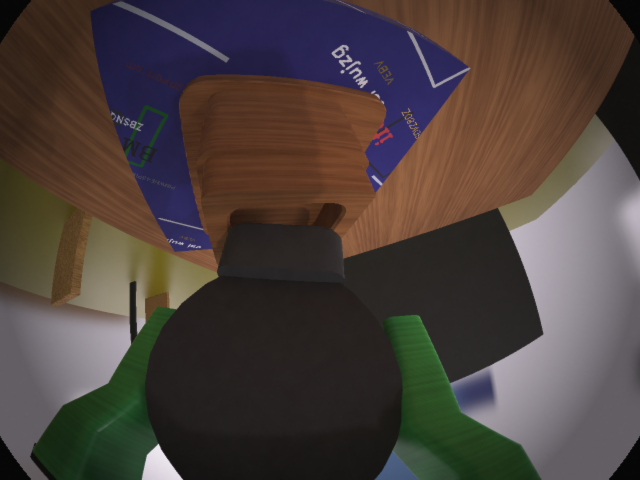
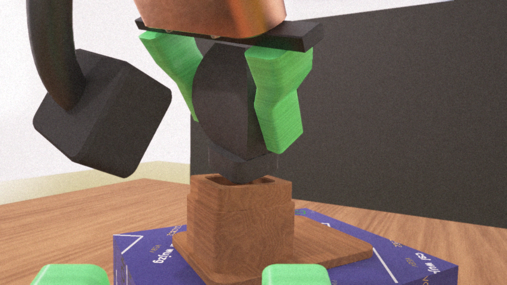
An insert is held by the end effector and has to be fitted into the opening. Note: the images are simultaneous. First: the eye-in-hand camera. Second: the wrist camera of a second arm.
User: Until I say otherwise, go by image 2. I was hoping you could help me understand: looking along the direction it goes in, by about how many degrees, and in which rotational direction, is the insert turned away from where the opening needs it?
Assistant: 11° counterclockwise

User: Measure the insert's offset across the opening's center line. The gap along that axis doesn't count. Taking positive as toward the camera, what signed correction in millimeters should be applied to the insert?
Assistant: +1 mm

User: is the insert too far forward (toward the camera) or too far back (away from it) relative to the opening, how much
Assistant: too far back, 1 mm

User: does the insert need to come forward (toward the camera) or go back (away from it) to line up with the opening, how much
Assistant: forward, 1 mm

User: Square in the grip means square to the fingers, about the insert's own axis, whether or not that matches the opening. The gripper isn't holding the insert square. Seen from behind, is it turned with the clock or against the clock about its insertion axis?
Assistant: It's turned with the clock.

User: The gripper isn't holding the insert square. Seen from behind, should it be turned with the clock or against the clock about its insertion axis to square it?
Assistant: It should be turned against the clock.

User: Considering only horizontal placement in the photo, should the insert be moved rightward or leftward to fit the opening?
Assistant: It should be moved leftward.

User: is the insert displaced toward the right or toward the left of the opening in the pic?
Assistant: toward the right

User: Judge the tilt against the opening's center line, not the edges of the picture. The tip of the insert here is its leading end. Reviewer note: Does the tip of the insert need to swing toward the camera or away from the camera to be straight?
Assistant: The tip needs to swing 19° toward the camera.

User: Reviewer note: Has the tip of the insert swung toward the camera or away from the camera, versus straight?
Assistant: The tip has swung 19° away from the camera.
